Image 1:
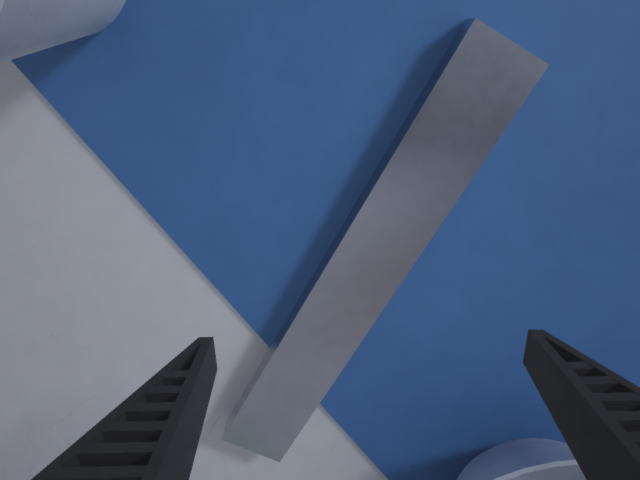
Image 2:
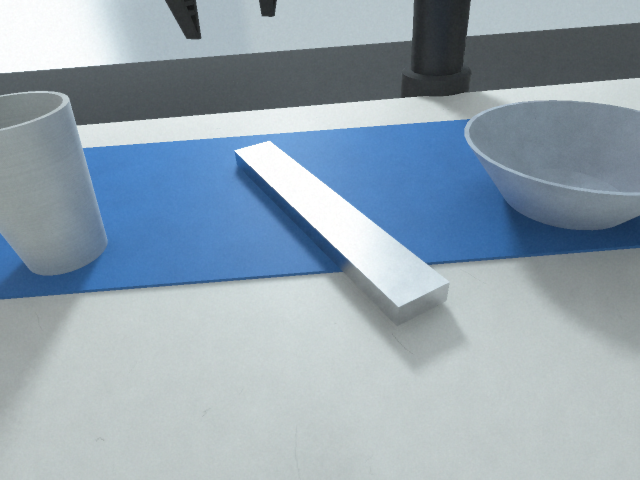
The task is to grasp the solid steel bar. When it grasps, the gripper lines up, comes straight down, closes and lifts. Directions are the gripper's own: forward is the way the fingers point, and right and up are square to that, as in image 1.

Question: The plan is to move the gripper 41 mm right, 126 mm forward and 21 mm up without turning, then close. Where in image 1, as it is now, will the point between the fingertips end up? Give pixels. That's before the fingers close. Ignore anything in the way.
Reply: (435, 138)

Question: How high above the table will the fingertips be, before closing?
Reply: 7 mm

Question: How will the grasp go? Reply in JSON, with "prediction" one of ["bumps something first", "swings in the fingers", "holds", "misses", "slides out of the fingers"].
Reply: {"prediction": "swings in the fingers"}
